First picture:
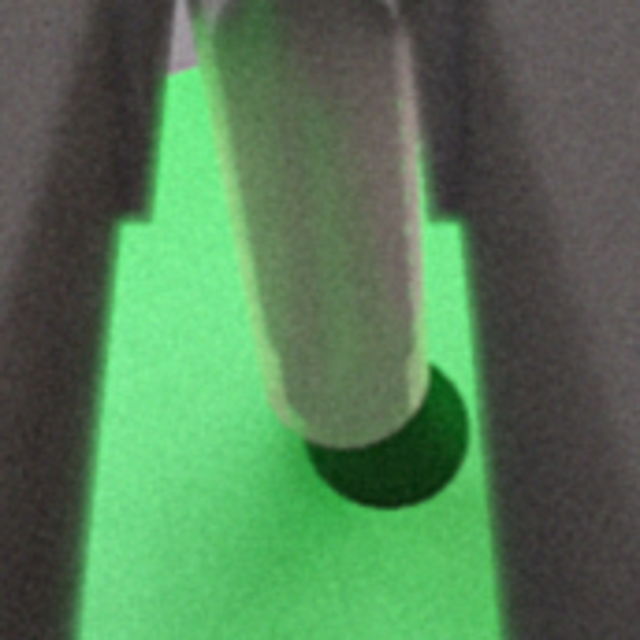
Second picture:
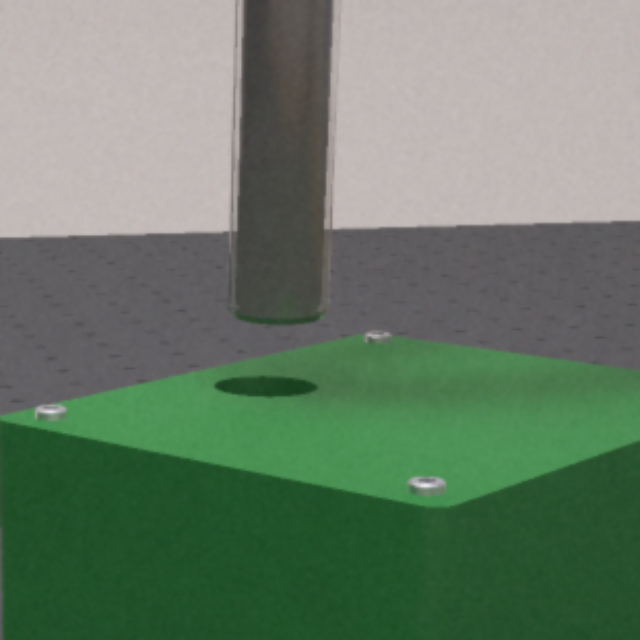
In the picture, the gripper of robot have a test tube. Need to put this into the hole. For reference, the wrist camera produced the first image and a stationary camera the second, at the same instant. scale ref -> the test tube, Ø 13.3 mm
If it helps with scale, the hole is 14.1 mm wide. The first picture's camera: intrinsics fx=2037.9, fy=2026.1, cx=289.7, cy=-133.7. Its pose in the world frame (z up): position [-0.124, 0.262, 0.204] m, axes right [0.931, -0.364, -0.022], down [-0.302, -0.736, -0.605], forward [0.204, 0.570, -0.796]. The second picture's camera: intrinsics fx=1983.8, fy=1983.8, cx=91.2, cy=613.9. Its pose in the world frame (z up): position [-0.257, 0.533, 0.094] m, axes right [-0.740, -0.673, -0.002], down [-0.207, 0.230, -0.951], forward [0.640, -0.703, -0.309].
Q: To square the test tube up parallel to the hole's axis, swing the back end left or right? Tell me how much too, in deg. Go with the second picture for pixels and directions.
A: 0°
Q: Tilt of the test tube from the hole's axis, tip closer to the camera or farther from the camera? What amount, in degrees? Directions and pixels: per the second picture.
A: Farther, 3°
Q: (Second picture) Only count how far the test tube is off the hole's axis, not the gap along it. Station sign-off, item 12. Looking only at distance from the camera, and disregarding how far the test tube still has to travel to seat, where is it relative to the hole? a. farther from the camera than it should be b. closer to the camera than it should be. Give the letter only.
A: b
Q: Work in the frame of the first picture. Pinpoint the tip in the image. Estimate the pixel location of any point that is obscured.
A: [345, 372]
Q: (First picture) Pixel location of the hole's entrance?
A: [386, 427]
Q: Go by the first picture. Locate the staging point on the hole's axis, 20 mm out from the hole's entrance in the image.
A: [390, 326]
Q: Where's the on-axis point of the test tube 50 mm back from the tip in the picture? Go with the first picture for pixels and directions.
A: [301, 19]
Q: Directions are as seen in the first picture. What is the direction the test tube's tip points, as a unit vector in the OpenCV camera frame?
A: [0.07, 0.62, 0.78]
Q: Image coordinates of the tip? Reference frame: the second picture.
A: [277, 314]
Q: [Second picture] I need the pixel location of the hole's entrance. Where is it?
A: [265, 386]
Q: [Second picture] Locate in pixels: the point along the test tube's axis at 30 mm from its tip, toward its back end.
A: [285, 81]
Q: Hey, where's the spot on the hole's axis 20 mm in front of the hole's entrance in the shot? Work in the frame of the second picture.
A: [269, 237]
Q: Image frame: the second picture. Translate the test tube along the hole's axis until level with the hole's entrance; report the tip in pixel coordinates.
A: [275, 391]
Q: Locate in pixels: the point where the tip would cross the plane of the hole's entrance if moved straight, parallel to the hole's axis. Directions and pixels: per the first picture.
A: [345, 422]
